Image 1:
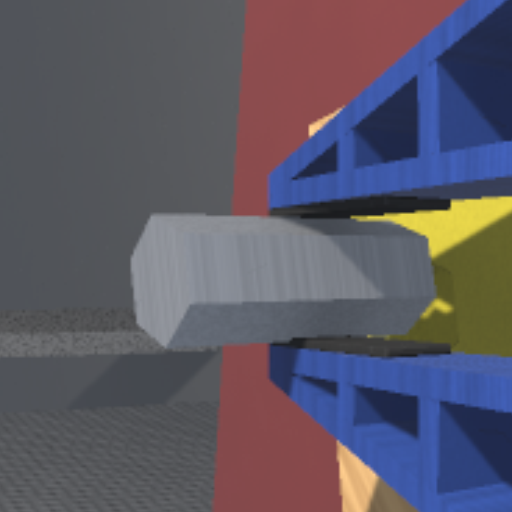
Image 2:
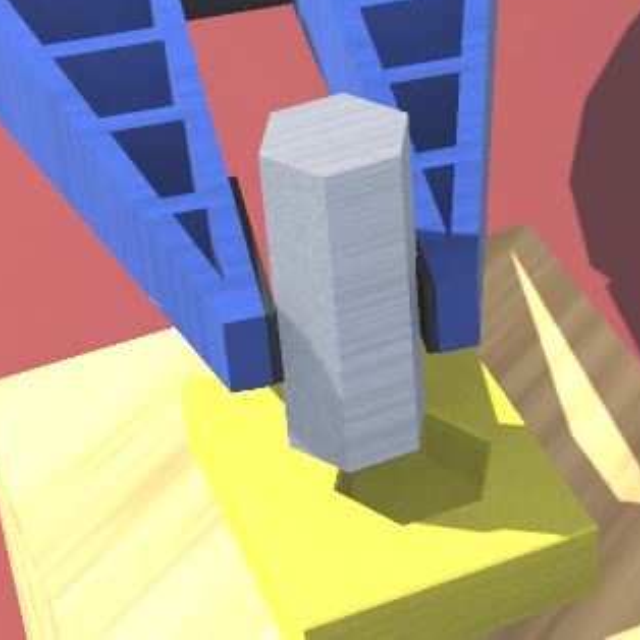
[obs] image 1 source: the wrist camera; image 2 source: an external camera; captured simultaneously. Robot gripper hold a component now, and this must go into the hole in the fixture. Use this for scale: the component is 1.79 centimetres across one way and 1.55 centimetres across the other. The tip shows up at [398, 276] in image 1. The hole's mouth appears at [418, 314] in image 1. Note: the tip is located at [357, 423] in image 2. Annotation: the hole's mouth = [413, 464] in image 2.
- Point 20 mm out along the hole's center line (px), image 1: [313, 317]
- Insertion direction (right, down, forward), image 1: [0.87, 0.00, 0.50]
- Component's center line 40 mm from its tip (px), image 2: [334, 141]
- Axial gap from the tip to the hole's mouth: 6.0 mm
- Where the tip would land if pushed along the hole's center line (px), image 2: [361, 460]
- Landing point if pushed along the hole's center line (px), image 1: [428, 276]

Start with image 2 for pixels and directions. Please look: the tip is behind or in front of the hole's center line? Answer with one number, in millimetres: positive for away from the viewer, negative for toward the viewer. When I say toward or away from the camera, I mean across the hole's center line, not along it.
1.4

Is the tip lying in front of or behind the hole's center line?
Behind

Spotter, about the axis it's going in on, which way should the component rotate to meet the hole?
Clockwise

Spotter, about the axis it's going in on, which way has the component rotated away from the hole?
Counterclockwise

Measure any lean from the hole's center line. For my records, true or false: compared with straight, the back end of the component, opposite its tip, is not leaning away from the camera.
False

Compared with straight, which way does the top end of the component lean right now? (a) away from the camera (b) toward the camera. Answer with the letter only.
a

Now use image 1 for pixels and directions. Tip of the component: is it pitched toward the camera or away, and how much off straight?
Away, 3°
